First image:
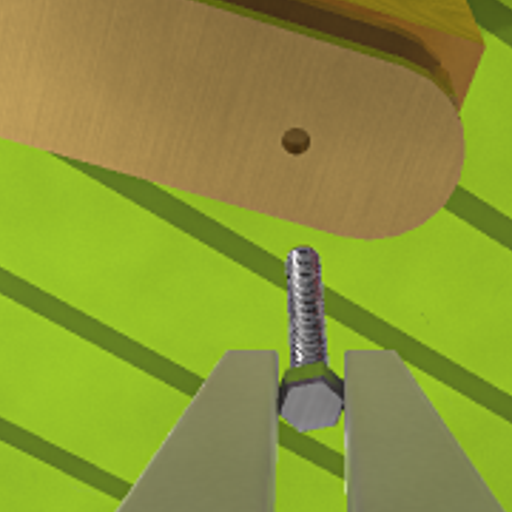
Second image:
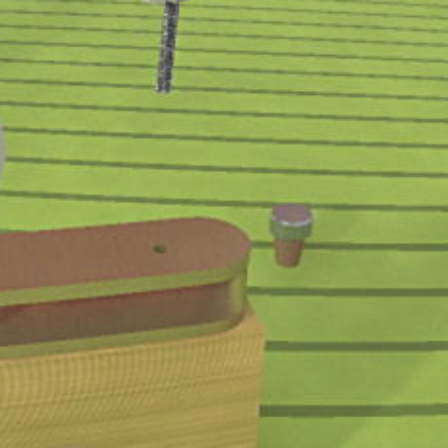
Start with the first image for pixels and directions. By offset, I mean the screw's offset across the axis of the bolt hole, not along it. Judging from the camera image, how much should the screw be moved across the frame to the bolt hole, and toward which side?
1 mm toward the left
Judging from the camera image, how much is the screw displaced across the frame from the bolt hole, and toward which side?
1 mm toward the right
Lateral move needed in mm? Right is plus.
-1 mm
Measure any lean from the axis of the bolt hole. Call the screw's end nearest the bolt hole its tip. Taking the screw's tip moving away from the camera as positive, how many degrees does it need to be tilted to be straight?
4°
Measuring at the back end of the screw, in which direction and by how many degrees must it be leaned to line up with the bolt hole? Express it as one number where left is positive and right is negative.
+2°
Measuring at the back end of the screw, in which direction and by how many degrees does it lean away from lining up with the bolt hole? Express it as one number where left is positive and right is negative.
-2°
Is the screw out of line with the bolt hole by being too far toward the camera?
Yes
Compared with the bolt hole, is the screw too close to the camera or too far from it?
Too close
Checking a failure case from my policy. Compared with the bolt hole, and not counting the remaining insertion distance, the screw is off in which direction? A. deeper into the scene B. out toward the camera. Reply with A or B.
B
